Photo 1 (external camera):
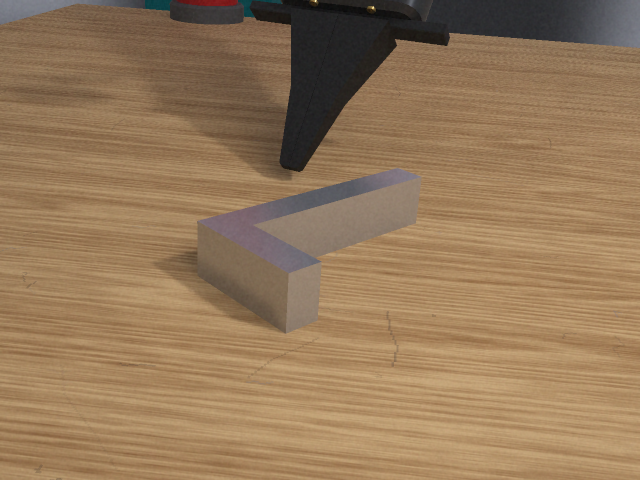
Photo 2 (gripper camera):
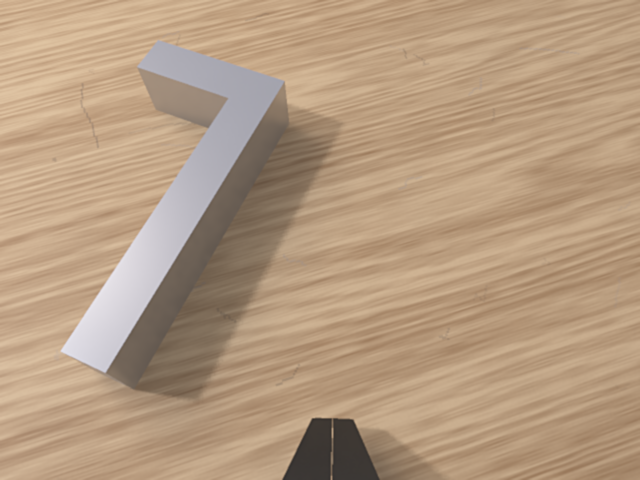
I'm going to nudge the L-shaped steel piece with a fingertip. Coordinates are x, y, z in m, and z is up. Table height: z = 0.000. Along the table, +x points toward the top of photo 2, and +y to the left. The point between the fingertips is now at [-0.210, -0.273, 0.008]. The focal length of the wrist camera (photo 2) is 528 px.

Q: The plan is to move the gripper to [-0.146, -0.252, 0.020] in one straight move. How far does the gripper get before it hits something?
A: All the way

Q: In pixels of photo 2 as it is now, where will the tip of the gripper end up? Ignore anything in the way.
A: [263, 210]

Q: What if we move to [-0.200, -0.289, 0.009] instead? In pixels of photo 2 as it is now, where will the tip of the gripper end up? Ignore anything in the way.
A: [386, 385]
